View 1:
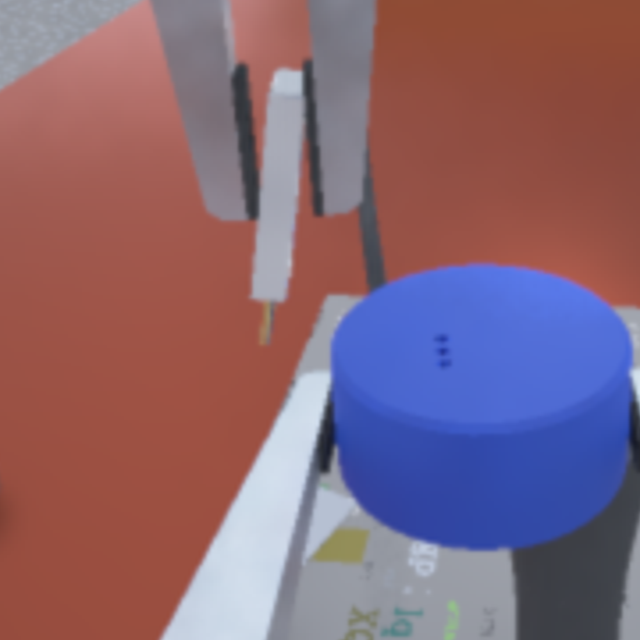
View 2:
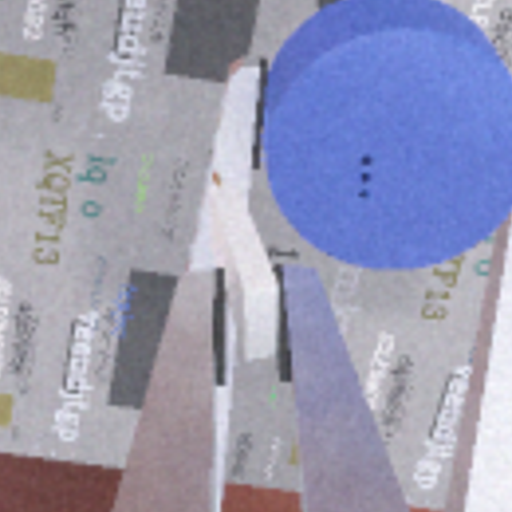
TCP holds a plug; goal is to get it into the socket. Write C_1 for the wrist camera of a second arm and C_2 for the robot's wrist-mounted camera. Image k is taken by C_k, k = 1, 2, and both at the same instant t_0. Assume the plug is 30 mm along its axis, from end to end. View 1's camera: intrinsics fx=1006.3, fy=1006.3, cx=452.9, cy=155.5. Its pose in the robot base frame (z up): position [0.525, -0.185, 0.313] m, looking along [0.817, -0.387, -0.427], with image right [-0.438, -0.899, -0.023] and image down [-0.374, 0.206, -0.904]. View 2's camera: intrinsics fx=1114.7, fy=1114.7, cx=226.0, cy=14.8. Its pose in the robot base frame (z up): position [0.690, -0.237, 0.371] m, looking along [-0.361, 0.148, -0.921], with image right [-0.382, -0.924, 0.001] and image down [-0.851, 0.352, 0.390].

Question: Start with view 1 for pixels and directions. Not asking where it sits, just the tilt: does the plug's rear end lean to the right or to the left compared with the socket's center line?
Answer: Right
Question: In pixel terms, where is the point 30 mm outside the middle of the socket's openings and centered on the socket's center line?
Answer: [435, 103]
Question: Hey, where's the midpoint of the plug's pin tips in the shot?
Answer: [267, 330]
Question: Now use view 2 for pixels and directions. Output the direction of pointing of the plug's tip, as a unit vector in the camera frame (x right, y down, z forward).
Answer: [-0.17, -0.32, 0.93]
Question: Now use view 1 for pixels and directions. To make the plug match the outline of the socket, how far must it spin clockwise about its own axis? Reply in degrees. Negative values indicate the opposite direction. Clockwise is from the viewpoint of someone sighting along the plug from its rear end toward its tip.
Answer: +1
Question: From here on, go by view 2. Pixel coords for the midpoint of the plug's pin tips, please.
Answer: [216, 192]
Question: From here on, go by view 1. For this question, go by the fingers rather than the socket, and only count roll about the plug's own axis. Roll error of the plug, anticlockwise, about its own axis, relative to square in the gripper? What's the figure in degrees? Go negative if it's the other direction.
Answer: -2
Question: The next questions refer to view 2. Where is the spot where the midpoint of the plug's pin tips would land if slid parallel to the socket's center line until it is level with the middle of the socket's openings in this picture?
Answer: [216, 178]
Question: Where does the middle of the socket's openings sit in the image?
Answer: [365, 178]
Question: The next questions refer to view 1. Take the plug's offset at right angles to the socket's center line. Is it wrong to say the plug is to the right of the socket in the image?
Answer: Yes
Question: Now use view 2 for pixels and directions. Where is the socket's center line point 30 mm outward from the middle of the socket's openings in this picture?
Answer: [399, 312]
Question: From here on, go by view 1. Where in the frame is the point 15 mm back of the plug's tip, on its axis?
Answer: [278, 210]
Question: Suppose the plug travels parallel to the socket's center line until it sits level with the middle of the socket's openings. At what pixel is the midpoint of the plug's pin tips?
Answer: [270, 359]
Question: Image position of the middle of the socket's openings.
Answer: [443, 350]
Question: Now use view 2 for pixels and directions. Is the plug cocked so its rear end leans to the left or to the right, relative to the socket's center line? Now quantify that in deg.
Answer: 10° right
